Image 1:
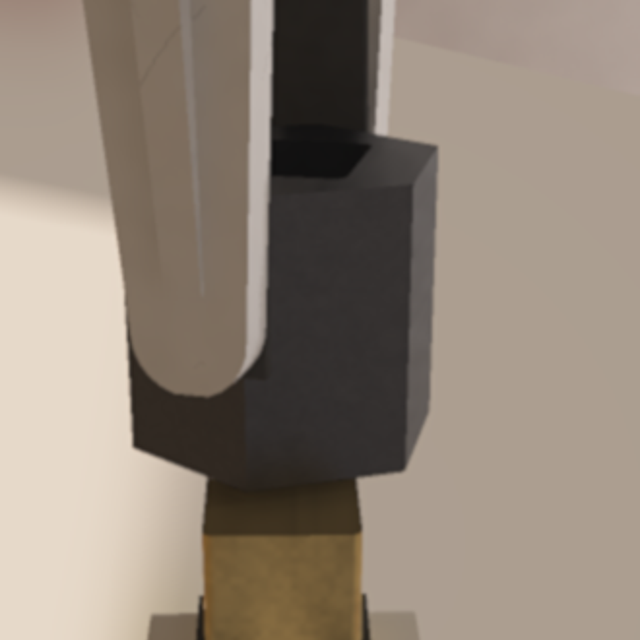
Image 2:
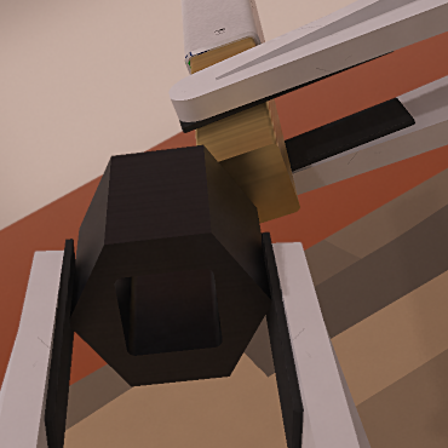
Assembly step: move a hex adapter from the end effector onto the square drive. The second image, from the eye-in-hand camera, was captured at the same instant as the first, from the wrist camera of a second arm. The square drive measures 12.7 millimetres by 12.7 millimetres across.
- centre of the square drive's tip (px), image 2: x=249, y=189
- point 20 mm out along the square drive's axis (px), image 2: x=261, y=264
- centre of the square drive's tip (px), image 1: x=281, y=502
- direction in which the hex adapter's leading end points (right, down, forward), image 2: [0.00, -0.50, 0.87]
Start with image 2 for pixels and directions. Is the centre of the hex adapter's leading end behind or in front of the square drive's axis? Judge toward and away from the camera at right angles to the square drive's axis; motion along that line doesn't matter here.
behind
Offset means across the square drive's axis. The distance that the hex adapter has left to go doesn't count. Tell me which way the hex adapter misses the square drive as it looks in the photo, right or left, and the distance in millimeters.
Left, 12.9 millimeters
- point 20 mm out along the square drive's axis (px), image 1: x=279, y=263
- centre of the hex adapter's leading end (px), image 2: x=167, y=217
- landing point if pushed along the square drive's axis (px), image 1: x=284, y=439
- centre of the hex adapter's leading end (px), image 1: x=284, y=431
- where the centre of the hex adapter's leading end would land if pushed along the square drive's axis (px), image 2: x=167, y=214
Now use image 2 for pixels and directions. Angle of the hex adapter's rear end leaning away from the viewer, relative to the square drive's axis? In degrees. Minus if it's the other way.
0
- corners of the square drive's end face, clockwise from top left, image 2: x=196, y=168, x=276, y=142, x=301, y=210, x=224, y=235
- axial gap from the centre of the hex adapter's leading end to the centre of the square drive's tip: 0.7 mm
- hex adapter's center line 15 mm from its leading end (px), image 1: x=283, y=267
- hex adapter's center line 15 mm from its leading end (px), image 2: x=168, y=273
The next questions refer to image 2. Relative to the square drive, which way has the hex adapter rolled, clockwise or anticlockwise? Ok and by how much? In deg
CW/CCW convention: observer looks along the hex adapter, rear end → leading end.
13° clockwise
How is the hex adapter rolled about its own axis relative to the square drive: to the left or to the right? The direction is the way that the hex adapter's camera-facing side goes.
right
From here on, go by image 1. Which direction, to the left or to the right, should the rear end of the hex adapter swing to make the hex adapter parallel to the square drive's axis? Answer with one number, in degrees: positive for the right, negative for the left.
0
